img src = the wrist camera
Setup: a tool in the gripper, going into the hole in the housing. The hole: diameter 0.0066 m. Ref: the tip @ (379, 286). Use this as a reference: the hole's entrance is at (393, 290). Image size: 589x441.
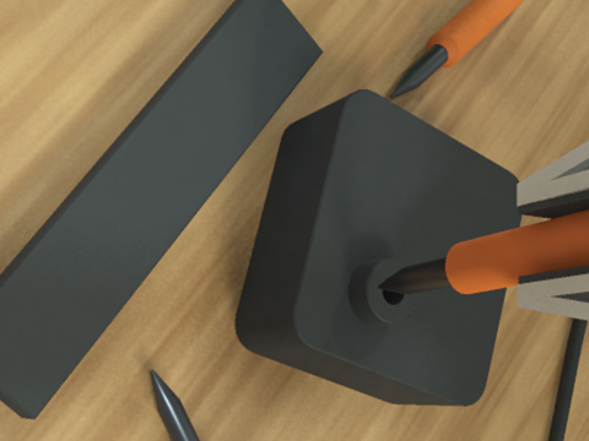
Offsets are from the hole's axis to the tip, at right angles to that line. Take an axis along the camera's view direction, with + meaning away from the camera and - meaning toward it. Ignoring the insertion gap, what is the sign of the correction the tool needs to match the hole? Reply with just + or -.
+
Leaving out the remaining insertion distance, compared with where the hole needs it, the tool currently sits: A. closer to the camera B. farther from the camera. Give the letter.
A
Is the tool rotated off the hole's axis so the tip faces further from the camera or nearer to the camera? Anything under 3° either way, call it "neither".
neither
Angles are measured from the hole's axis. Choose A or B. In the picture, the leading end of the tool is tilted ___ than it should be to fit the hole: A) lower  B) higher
A
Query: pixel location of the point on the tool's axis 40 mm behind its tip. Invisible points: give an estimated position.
(533, 253)
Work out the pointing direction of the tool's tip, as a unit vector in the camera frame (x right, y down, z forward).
[-0.45, 0.04, 0.89]
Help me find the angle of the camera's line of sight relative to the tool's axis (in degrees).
42°
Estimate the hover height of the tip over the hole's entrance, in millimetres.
2.0 mm
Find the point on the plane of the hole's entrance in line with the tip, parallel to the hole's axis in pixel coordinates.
(373, 287)
